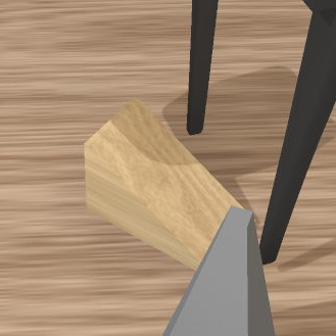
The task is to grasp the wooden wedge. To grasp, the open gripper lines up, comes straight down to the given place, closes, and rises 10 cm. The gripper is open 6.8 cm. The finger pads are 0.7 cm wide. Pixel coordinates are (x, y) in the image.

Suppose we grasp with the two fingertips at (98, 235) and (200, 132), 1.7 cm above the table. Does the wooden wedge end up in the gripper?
Yes.
